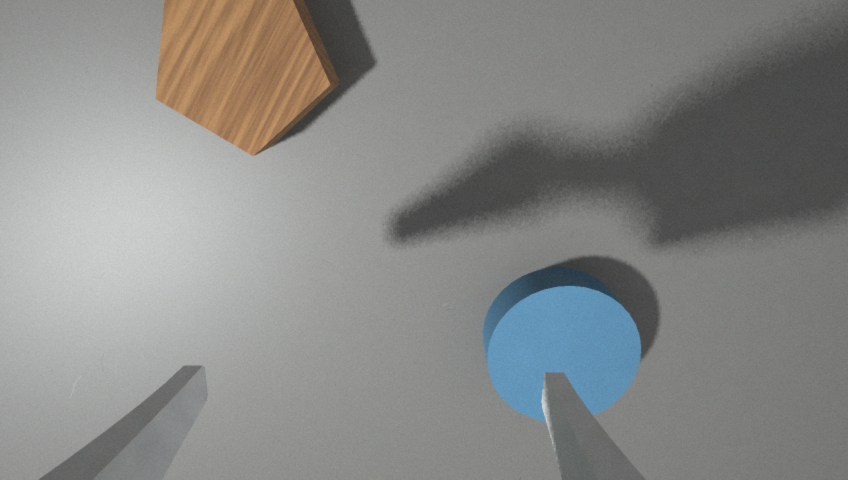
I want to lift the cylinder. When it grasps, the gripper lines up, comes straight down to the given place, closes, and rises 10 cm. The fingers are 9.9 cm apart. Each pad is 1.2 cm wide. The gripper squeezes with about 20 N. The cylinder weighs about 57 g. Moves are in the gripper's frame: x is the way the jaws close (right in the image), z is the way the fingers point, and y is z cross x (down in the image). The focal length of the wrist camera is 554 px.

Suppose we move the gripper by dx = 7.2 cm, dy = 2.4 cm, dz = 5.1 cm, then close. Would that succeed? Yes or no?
No

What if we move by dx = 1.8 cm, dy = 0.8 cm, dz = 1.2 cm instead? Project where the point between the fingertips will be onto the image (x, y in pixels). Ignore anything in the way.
(433, 386)

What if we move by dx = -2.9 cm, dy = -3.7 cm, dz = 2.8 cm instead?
(291, 235)

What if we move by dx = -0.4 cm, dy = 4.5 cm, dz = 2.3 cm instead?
(369, 458)
